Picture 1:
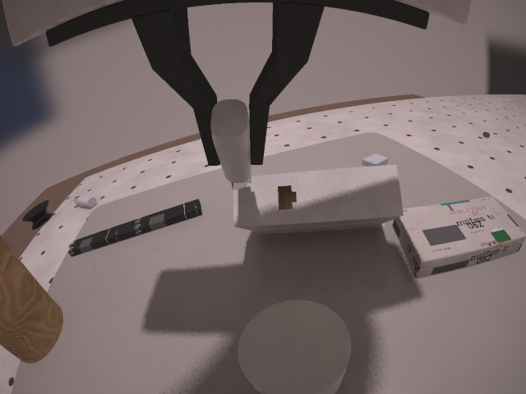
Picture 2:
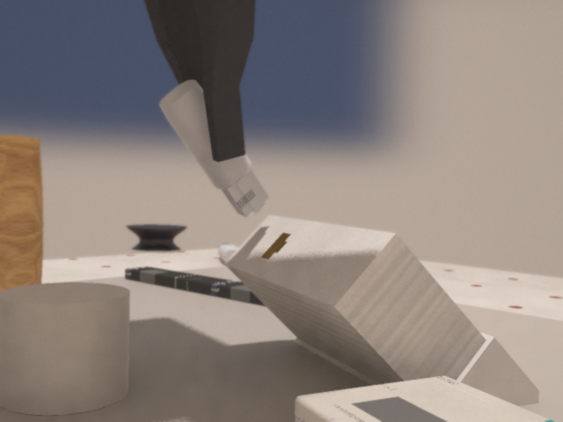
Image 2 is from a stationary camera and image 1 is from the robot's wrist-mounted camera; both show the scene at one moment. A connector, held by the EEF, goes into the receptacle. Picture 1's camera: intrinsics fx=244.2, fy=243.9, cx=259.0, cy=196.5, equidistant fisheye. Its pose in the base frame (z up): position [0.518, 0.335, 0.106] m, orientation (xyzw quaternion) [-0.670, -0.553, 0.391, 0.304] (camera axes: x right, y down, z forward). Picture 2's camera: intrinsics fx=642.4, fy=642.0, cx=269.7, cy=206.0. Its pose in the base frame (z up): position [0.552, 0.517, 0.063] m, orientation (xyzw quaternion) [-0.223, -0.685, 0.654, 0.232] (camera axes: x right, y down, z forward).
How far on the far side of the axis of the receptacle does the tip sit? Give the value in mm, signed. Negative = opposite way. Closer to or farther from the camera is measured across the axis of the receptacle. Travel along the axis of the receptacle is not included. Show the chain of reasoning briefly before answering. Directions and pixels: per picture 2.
Picture 2: tip at [253, 205], receptacle at [275, 245]
Picture 1: tip at [240, 178], receptacle at [285, 197]
Let g be the gap along the axis, d the offset away from picture 2's camera, and s the offset to the right in picture 2
s ≈ 4.0 mm
In picture 2 it looks 16.5 mm out along the axis: 0.93 g + 0.36 d = 16.5
In picture 1 it looks -11.7 mm across the axis (right is positive): -0.68 d + 0.73 s = -11.7
Solving: g = 9.4 mm, d = 21.5 mm
Answer: 21.5
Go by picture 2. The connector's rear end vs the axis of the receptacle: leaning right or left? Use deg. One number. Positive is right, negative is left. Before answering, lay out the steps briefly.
Tip at [253, 205]
50 mm back along its center line: [180, 97]
If it were straight, that would be at [159, 104]
The difference has a component of 19.4 px right
At about 2.95 px/mm, that's 19.4 / 2.95 = 6.6 mm
Its rear end leans asin(6.6 / 50) = 8° that way, so its tip points left
Answer: 8
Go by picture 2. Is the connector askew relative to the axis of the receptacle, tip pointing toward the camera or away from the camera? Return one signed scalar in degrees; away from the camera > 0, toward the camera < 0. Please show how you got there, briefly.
If it were straight, the connector would be seen about 73° from end-on
It's seen about 60° from end-on
Its rear end leans 73 - 60 = 13° toward the camera, so its tip points away from the camera
Answer: 13
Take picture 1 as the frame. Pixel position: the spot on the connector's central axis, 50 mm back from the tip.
[229, 120]
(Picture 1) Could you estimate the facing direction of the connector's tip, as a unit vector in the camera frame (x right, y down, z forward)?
[-0.01, 0.28, 0.96]
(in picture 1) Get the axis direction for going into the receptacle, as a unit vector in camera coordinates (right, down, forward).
[0.25, 0.19, 0.95]
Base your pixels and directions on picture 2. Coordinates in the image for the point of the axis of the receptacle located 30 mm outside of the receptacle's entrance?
[217, 183]
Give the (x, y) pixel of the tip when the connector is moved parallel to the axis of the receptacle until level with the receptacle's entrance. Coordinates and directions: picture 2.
[269, 223]
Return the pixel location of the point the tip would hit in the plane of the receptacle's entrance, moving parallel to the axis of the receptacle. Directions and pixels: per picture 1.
[246, 183]
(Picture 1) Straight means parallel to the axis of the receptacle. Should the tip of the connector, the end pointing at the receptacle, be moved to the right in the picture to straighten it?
Yes
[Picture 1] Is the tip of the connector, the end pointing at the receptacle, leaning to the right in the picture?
No
